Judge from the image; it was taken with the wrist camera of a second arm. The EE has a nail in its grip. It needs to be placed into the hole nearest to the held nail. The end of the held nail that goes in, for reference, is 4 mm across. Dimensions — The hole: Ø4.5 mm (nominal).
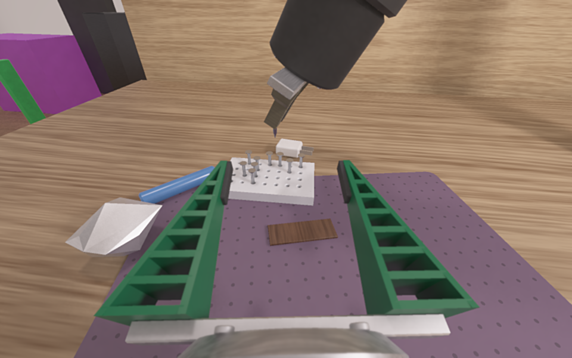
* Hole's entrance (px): [275, 184]
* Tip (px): [275, 137]
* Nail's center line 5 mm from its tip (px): [275, 133]
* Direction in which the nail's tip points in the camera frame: [-0.02, 0.80, 0.60]
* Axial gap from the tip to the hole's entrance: 60.2 mm
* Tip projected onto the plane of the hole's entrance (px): [275, 184]

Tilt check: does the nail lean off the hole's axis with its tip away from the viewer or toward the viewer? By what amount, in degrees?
Can't tell exactly from this view: somewhere between 21 deg toward and 36 deg away. I'd look again from closer, or from another side.

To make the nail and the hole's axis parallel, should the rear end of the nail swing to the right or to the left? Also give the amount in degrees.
Unclear from this view: probably between 8 deg left and 27 deg right. I'd look again from closer, or from another side.
